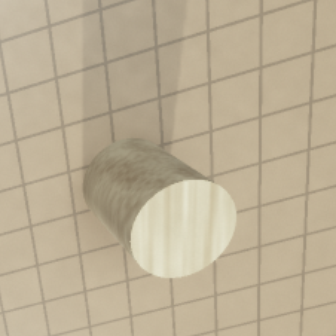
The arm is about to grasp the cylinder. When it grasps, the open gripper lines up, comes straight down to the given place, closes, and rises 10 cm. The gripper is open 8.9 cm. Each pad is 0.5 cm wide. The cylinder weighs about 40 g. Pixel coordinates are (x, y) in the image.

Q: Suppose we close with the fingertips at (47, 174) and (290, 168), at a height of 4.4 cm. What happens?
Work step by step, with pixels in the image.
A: Way in: clear.
The fingers overlap it by 1.9 cm from their tips.
They meet a corner or a slope.
That's too steep for friction to hold.
Answer: It slips out as the fingers close.
